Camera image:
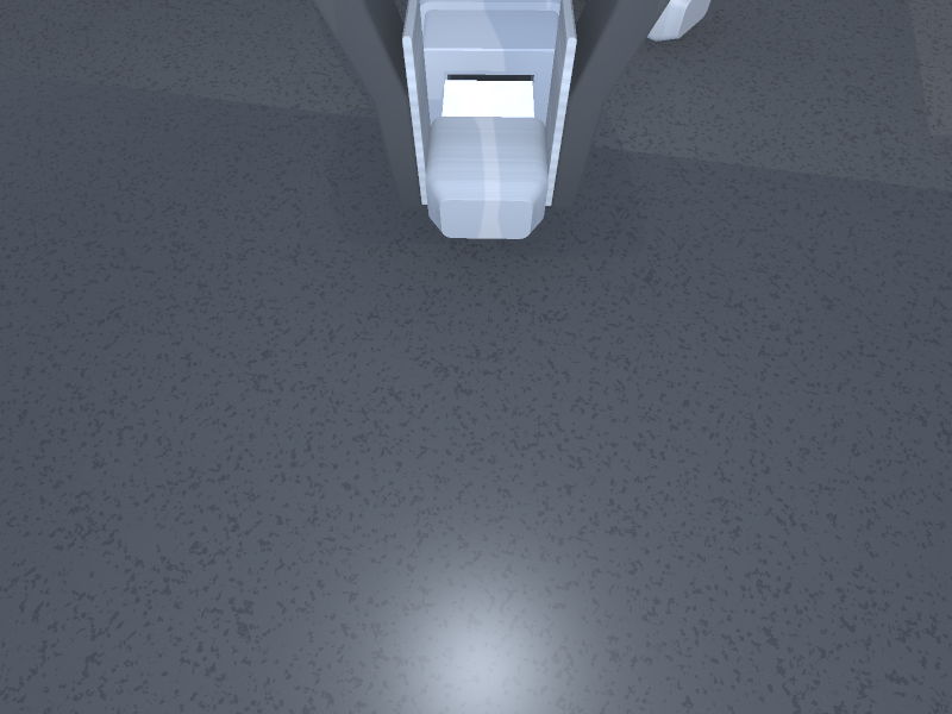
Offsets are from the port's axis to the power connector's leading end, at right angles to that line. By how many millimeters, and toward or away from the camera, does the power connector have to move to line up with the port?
3.3 mm away from the camera.
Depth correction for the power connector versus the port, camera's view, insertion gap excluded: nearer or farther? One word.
farther
